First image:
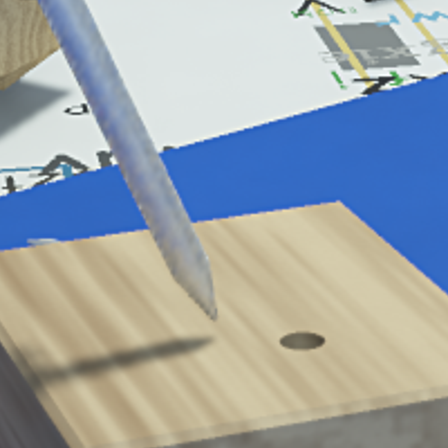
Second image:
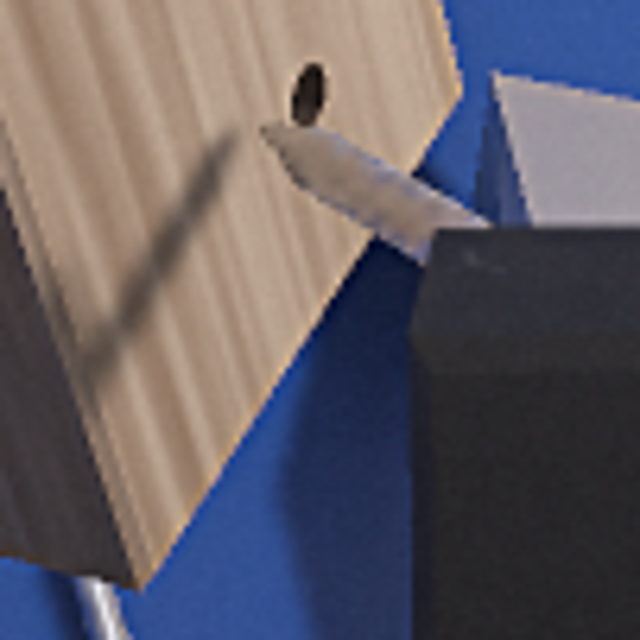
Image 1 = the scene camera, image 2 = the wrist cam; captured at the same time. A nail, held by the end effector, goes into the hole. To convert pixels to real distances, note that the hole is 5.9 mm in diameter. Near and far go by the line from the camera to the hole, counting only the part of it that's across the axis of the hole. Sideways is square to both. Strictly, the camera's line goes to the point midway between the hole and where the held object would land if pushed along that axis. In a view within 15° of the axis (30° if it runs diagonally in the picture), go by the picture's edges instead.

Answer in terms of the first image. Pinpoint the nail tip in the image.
(215, 319)
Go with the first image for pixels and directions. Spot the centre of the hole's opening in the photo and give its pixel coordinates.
(302, 341)
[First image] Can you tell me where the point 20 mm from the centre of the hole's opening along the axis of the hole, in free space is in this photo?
(299, 192)
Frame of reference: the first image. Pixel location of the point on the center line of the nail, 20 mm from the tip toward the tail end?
(151, 187)
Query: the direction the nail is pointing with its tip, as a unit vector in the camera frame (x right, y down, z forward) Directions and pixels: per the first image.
[0.39, 0.80, 0.45]
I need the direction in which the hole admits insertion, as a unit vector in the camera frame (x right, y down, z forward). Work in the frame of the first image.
[0.02, 0.91, 0.41]
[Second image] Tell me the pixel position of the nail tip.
(262, 127)
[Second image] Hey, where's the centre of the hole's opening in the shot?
(309, 97)
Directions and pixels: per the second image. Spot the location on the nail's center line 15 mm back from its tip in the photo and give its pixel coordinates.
(367, 190)
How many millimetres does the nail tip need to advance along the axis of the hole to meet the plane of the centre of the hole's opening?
2 mm
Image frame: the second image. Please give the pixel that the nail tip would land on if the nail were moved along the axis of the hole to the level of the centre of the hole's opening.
(239, 123)
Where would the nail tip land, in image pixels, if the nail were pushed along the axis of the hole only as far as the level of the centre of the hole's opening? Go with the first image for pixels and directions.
(216, 337)
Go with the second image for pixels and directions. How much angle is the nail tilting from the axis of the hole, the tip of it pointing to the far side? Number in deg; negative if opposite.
18
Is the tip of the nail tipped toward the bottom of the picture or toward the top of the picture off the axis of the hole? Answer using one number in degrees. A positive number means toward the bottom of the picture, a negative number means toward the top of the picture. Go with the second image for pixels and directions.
-13
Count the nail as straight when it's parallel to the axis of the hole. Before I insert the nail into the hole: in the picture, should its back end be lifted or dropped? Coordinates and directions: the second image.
Lifted
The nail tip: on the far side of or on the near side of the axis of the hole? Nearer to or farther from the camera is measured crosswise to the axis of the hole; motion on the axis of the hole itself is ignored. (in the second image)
near side
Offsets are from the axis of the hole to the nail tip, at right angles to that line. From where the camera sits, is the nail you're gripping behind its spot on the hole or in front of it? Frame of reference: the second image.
In front
